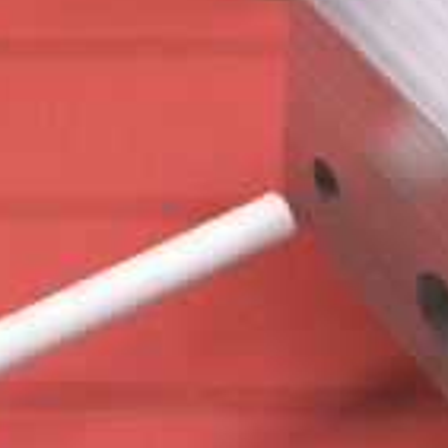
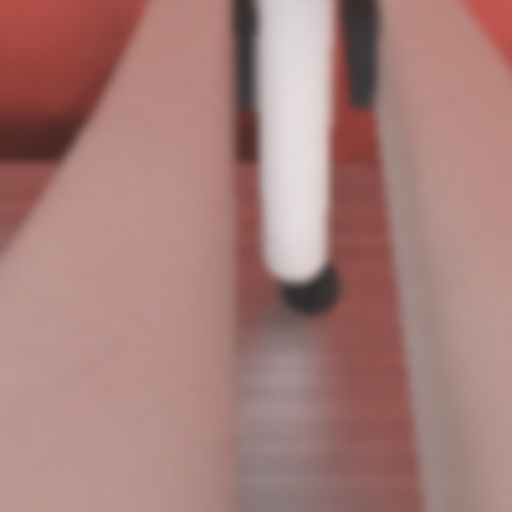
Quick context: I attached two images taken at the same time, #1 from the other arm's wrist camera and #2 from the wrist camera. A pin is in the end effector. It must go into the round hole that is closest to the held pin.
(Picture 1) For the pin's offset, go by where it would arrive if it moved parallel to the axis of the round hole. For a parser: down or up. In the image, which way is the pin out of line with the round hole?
down
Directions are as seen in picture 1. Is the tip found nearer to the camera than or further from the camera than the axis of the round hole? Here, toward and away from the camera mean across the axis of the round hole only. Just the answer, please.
Nearer
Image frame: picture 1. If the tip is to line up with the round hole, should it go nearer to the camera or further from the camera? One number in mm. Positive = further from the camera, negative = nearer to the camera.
1.0
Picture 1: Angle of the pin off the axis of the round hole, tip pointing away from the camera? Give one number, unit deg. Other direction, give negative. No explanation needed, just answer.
1
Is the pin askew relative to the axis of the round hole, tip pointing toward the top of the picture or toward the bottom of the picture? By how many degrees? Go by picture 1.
1° up
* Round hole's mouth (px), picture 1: [325, 181]
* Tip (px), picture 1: [280, 214]
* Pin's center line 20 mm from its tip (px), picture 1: [134, 283]
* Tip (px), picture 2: [294, 250]
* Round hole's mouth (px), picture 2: [310, 285]
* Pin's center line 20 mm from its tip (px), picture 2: [294, 145]
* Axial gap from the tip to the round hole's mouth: 7.3 mm
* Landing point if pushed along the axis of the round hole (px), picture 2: [291, 284]
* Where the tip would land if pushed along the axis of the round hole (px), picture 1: [334, 191]
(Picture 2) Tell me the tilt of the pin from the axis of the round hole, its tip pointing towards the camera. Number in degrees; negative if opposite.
0
